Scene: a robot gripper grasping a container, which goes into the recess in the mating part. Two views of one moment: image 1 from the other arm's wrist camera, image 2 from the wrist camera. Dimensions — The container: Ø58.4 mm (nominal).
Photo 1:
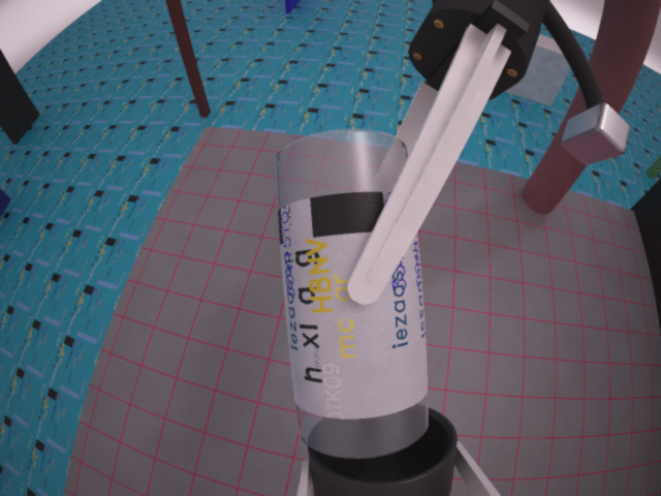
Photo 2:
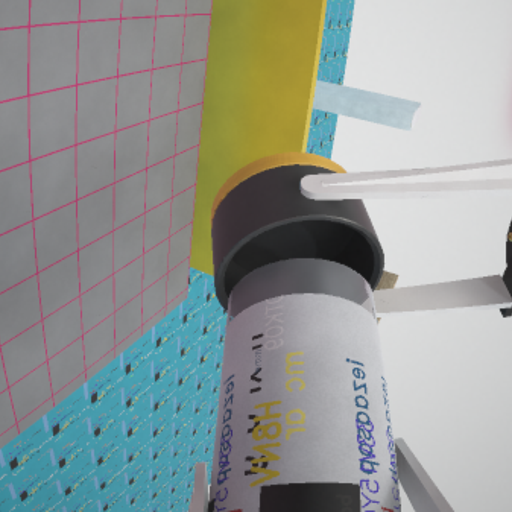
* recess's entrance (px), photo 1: (382, 435)
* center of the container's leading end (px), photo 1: (363, 428)
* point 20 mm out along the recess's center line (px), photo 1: (381, 399)
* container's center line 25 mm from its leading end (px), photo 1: (360, 378)
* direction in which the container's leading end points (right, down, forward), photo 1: [0.08, 0.99, -0.06]
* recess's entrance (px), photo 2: (301, 281)
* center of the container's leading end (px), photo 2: (300, 304)
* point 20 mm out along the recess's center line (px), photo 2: (310, 320)
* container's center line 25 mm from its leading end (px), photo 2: (302, 356)
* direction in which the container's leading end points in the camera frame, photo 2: [0.08, -0.55, 0.83]
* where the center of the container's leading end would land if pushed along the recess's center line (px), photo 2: (298, 294)
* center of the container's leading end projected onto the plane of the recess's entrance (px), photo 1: (363, 437)
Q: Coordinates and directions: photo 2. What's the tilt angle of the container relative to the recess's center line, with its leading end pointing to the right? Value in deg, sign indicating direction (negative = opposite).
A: 7.6
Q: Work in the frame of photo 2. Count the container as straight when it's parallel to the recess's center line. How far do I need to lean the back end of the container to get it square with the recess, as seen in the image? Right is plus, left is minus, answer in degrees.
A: 7.6°
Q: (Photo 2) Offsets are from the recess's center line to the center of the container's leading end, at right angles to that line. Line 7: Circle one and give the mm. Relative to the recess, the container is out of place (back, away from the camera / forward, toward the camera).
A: Back, away from the camera, 8.2 mm
